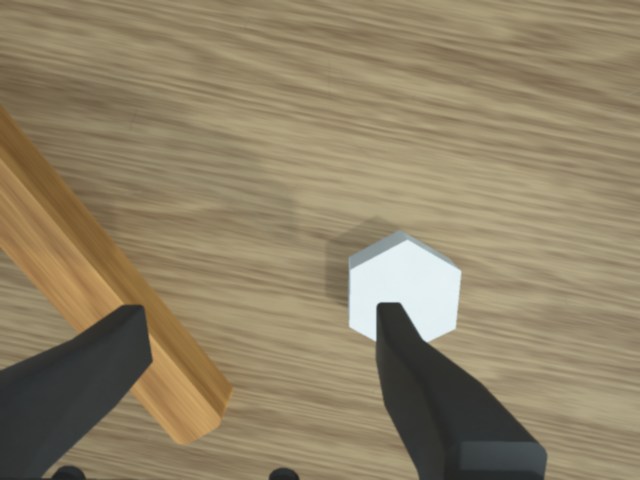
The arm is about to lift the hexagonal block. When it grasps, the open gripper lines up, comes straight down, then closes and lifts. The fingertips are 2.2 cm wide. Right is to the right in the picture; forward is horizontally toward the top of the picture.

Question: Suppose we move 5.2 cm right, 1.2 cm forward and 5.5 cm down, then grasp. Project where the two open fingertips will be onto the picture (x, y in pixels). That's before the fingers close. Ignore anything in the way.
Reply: (313, 253) and (479, 251)

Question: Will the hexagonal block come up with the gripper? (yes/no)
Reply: yes
